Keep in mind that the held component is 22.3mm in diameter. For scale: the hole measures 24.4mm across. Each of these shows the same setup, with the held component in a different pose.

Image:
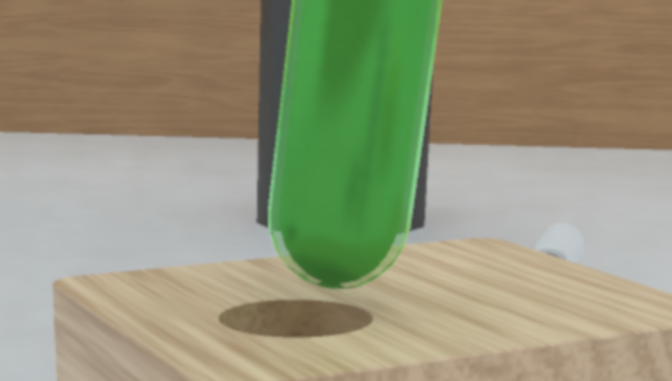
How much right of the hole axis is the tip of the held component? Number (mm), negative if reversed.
+5
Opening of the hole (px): x=295, y=317

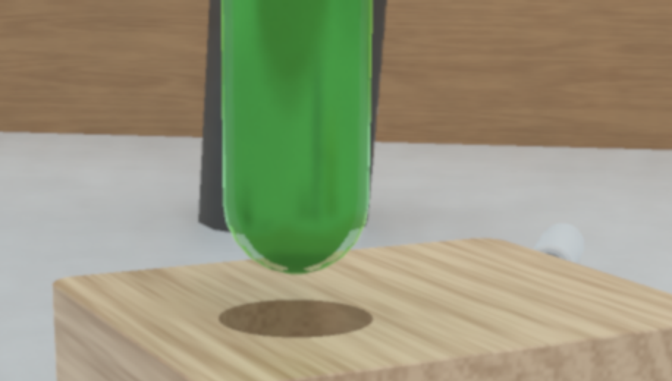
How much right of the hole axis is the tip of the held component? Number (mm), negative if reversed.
0
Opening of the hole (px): x=295, y=317

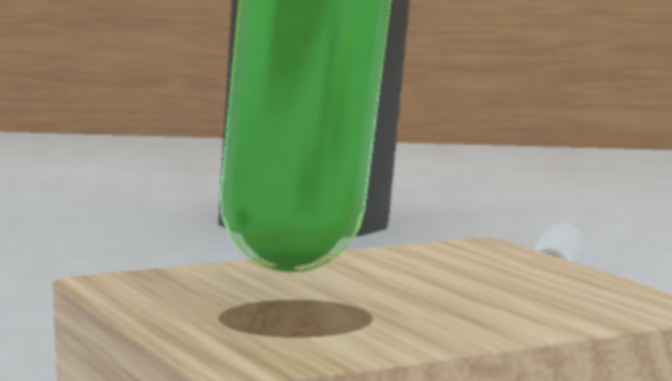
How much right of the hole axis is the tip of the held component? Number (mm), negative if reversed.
-2
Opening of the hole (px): x=295, y=317

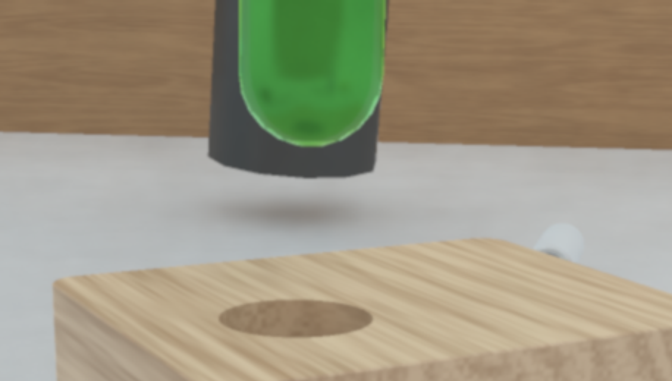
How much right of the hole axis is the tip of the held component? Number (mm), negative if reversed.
+2
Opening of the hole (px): x=295, y=317
